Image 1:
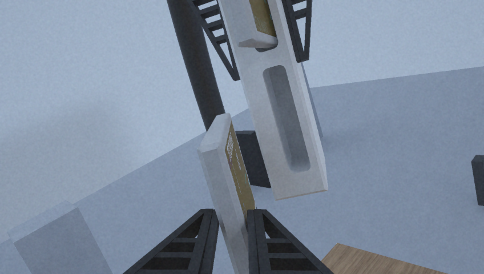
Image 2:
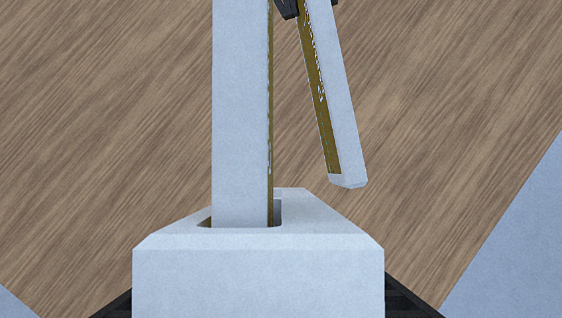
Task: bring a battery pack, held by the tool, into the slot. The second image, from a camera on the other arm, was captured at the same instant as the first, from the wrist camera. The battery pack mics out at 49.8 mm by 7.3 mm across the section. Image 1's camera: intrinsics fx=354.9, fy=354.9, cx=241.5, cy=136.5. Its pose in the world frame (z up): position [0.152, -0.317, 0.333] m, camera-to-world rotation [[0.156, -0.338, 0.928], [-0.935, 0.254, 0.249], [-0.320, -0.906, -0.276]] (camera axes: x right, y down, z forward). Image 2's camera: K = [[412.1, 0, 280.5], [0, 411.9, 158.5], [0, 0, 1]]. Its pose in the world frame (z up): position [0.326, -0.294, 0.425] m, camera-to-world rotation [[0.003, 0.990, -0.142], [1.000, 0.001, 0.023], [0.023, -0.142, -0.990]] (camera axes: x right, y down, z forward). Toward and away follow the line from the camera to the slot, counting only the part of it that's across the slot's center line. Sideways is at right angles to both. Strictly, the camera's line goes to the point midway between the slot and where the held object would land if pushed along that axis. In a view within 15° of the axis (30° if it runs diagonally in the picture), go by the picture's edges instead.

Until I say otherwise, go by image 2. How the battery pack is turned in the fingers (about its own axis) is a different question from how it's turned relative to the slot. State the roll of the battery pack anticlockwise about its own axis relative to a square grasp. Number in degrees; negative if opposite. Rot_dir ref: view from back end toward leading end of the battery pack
16
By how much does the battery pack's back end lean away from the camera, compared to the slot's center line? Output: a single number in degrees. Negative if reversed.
-1
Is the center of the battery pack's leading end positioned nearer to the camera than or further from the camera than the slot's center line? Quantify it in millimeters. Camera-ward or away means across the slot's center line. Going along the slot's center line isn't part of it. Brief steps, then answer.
Leading end at (346, 184), slot at (264, 192)
Gap along the axis ≈ 2.0 mm
Pushed straight in, it lands at (346, 190)
Its miss has a component of 2.1 px further from the camera
Scale that way ≈ 0.14 px/mm
Offset = 2.1 / 0.14 = 15.0 mm
So: 15.0 mm further
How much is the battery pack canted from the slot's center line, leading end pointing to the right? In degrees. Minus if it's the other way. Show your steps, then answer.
Leading end at (346, 184)
50 mm back along its center line: (319, 54)
If it were straight, that would be at (345, 51)
The difference has a component of 26.6 px to the left
At about 2.68 px/mm, that's 26.6 / 2.68 = 9.9 mm
Its back end leans asin(9.9 / 50) = 11° that way, so its leading end points to the right
So: 11
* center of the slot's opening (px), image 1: (287, 121)
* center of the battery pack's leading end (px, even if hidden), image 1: (236, 160)
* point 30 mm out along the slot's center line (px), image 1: (281, 135)
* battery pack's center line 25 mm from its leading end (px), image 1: (235, 174)
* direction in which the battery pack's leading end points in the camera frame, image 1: [0.00, -0.18, 0.98]
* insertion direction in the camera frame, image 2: [0.00, 1.00, -0.03]
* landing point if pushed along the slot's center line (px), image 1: (236, 159)
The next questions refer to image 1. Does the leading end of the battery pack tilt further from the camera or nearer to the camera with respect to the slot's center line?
further
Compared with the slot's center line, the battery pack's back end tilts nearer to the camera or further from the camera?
nearer
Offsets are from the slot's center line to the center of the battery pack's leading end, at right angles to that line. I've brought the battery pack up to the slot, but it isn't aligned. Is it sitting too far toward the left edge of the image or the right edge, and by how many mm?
The left edge, 12.1 mm
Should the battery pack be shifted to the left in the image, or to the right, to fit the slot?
It should be shifted to the right.
